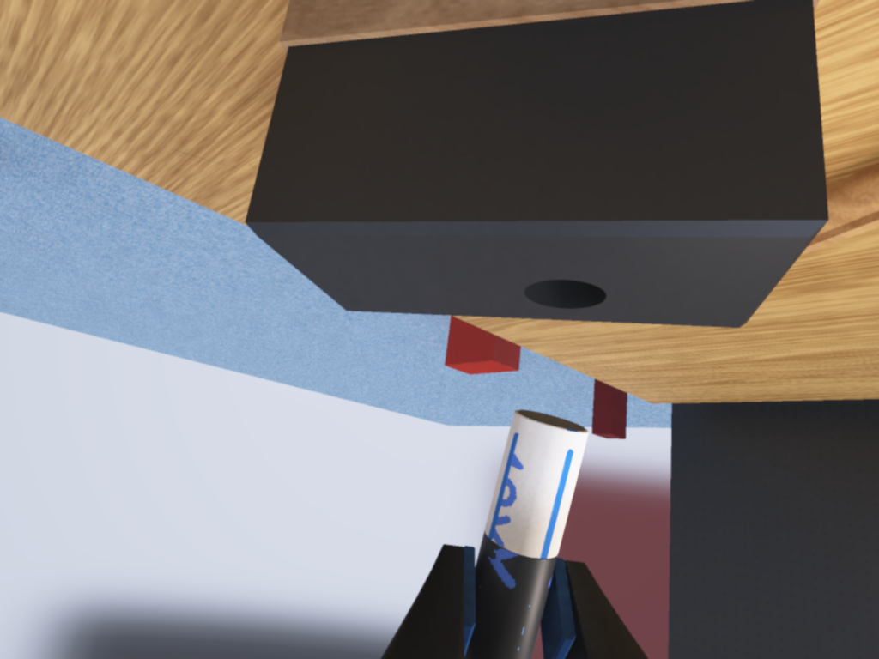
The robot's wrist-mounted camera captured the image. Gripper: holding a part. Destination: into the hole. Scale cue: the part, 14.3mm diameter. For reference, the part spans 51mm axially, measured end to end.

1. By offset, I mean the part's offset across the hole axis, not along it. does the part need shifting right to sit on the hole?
yes
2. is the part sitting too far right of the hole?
no
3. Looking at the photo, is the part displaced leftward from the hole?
Yes
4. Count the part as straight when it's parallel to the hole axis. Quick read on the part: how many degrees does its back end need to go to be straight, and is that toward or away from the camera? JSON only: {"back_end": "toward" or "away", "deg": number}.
{"back_end": "toward", "deg": 16}
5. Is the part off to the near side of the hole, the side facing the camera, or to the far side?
near
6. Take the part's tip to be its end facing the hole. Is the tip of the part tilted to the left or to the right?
The tip is tilted to the right.
